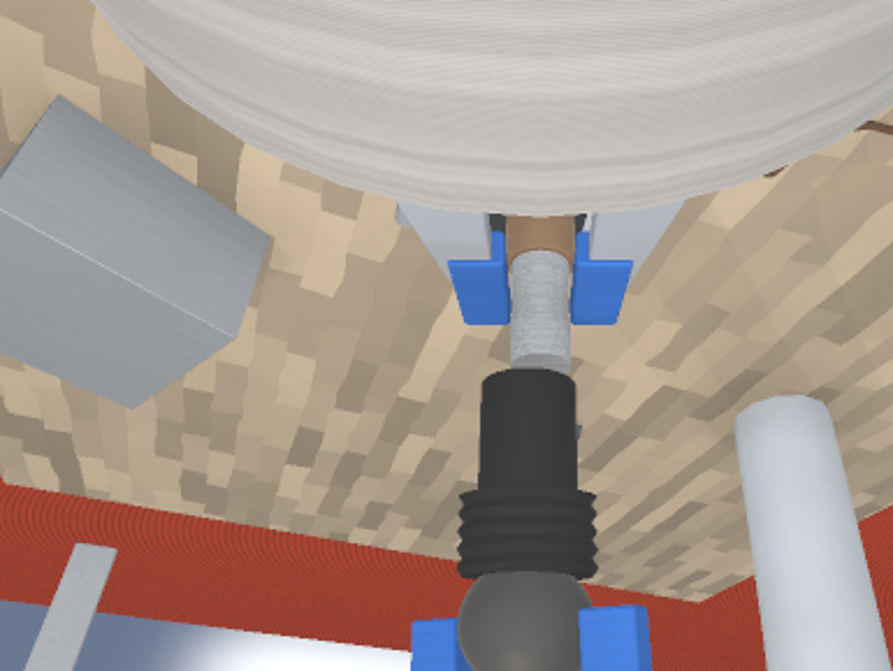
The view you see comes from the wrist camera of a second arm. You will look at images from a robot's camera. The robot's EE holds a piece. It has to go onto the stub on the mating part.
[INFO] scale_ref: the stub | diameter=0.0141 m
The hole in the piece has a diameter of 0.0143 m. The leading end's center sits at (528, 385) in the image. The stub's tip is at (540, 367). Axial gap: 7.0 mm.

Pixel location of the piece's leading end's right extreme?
(575, 385)

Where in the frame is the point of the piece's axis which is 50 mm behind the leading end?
(526, 626)

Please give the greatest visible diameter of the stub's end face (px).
61 px

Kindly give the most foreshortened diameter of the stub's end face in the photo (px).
27 px

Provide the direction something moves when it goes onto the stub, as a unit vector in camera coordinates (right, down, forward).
[0.00, -0.91, 0.42]

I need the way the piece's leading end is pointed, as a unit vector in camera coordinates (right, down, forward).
[0.00, -0.93, 0.36]

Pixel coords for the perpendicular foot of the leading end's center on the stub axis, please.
(540, 395)

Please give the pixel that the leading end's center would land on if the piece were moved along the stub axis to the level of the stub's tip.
(528, 357)

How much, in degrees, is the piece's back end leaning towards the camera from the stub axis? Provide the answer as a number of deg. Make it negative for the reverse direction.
-3

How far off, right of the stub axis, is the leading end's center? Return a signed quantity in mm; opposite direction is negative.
-3

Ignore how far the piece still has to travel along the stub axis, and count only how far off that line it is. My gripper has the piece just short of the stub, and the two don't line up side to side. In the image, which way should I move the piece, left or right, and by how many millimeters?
Right, 3 mm

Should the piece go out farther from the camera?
Yes

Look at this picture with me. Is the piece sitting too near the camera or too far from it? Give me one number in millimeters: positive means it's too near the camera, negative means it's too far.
+5 mm
